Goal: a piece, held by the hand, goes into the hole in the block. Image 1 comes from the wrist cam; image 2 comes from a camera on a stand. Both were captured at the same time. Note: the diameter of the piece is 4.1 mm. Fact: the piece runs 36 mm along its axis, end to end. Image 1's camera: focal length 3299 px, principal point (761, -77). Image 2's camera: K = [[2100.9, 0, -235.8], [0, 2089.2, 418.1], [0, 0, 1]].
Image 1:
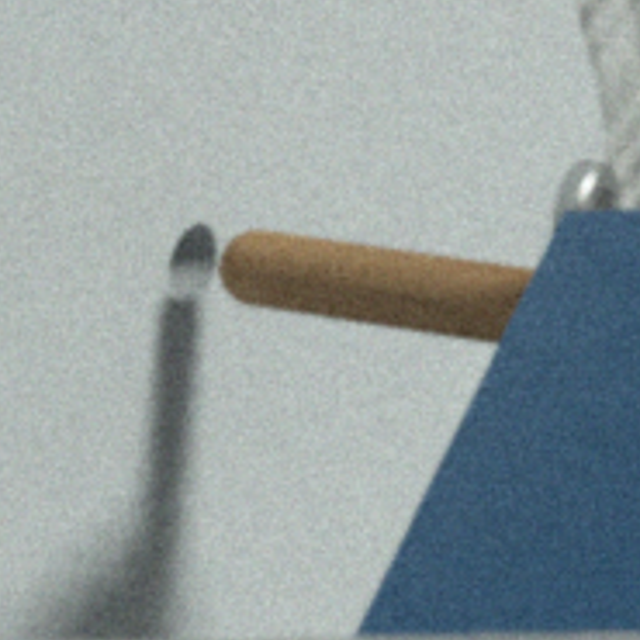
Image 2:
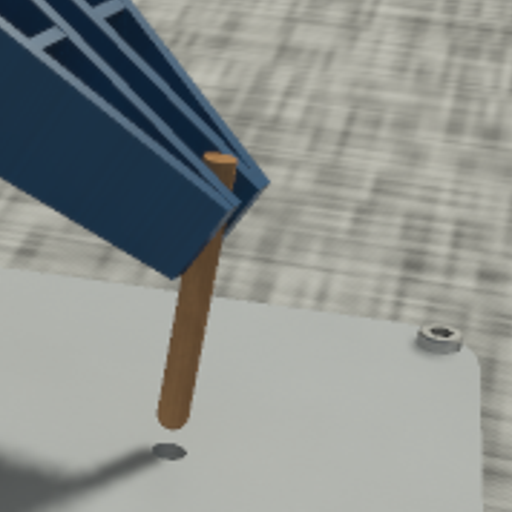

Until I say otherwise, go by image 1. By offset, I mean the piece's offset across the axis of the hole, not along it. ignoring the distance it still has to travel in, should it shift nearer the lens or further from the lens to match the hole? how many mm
further from the lens, 1.1 mm

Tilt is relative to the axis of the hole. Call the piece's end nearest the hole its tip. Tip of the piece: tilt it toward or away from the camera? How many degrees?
Toward, 2.8°

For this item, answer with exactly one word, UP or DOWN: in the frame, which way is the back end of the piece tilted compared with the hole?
UP
